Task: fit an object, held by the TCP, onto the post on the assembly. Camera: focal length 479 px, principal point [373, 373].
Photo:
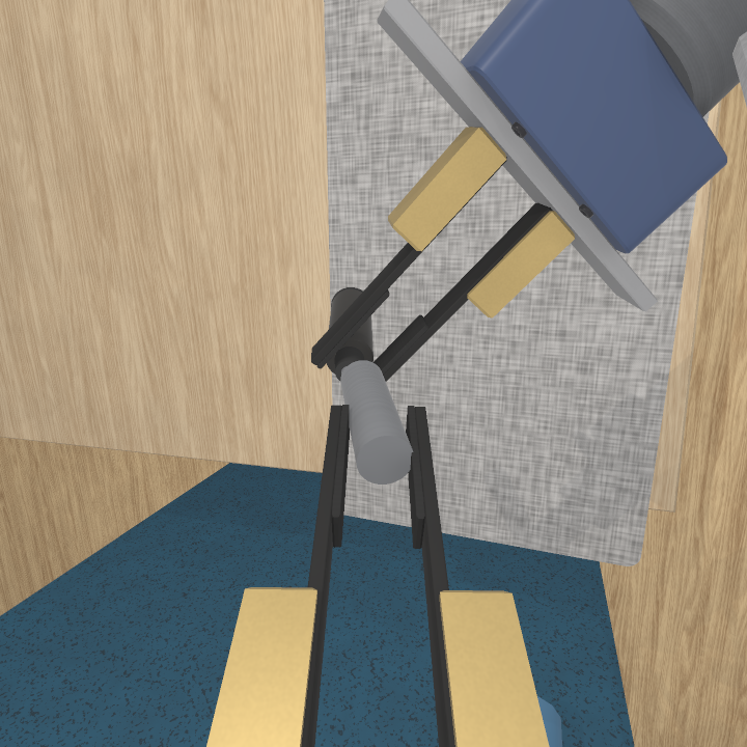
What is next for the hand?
Tilt the object's rear end 7° to the left and 8° away from the viewer, pivoting on its leading end. Shift the object 4.6 mm to the left and 8.1 mm away from the viewer. Then push it straight on.
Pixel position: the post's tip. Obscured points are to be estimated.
[348, 382]
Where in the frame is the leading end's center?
[361, 379]
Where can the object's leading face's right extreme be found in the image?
[382, 378]
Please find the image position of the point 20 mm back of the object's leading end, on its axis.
[369, 407]
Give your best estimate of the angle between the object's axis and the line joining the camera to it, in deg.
26
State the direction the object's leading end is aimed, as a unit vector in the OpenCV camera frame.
[-0.14, -0.41, 0.90]
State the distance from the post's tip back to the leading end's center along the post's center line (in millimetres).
10.7
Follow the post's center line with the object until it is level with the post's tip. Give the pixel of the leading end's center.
[361, 363]
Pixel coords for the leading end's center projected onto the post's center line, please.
[348, 399]
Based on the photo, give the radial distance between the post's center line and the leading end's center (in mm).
9.3
